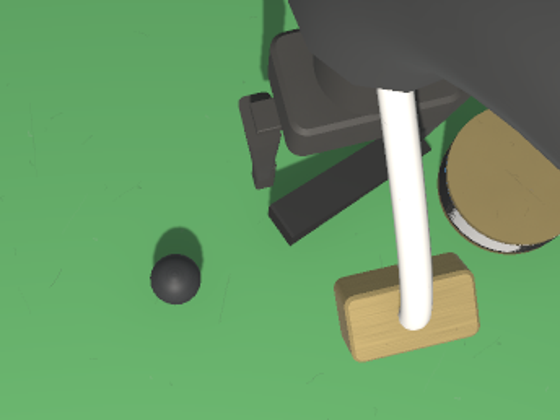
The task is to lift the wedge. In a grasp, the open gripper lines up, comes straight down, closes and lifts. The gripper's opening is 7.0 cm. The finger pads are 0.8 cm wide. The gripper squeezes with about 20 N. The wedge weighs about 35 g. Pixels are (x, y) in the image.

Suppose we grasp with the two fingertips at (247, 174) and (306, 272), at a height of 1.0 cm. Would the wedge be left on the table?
No
